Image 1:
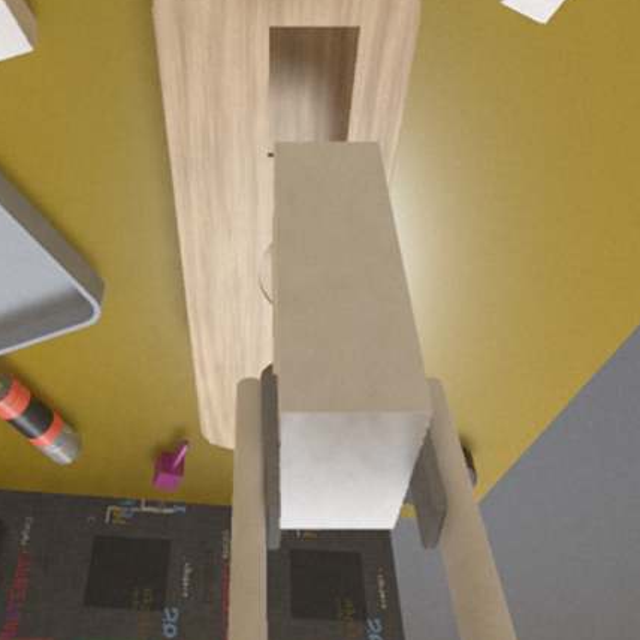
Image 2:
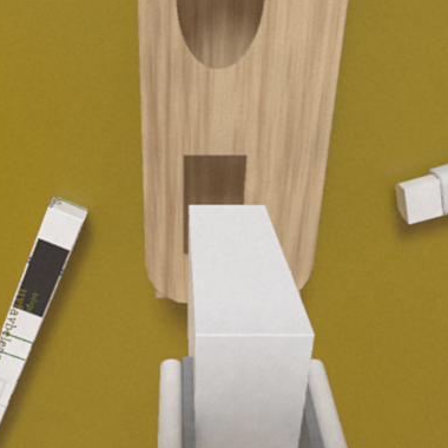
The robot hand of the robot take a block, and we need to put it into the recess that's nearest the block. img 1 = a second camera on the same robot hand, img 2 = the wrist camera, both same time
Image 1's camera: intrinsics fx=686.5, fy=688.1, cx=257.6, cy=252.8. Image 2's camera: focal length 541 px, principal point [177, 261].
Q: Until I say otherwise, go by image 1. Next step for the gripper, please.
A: It's lined up and straight, so guide it straight in.
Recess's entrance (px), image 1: [310, 96]
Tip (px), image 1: [320, 212]
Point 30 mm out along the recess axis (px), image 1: [317, 165]
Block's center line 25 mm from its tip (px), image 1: [327, 296]
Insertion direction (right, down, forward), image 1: [0.00, -0.72, 0.70]
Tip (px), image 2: [224, 266]
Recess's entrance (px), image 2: [213, 208]
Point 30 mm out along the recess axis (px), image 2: [219, 242]
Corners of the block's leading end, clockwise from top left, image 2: [189, 205], [264, 205], [255, 321], [187, 321]
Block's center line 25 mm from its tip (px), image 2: [231, 311]
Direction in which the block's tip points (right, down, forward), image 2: [0.00, -0.46, 0.89]
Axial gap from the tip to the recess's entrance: 47.2 mm
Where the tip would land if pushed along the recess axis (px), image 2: [214, 208]
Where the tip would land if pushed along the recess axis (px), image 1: [309, 96]
